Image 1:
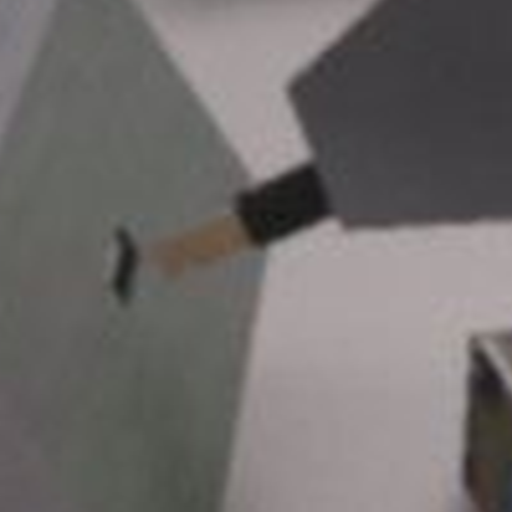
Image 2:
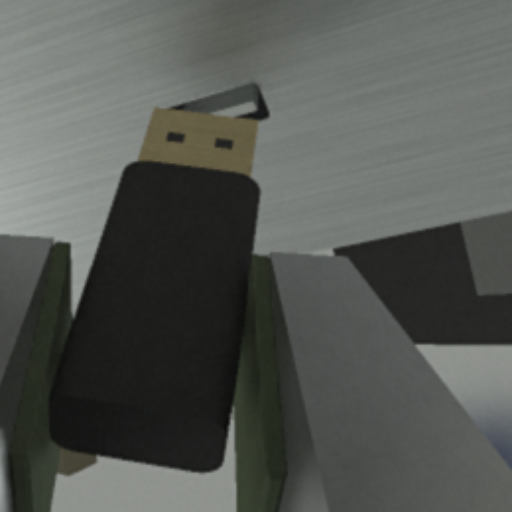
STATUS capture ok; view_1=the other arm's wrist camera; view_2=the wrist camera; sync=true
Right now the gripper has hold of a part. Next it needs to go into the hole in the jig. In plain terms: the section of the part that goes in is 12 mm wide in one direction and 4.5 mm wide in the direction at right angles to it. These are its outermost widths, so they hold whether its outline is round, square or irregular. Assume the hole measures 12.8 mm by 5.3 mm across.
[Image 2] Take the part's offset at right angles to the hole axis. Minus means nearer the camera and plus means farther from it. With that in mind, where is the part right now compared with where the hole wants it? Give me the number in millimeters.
-2.1 mm

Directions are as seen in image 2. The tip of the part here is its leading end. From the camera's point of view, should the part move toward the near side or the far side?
Toward the far side.

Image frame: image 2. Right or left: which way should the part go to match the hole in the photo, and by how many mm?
Right, 0.8 mm

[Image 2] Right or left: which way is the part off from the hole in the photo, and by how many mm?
Left, 0.8 mm

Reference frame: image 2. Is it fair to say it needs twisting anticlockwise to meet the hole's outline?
Yes

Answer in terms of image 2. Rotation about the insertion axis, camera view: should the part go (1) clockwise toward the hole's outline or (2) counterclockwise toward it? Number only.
2
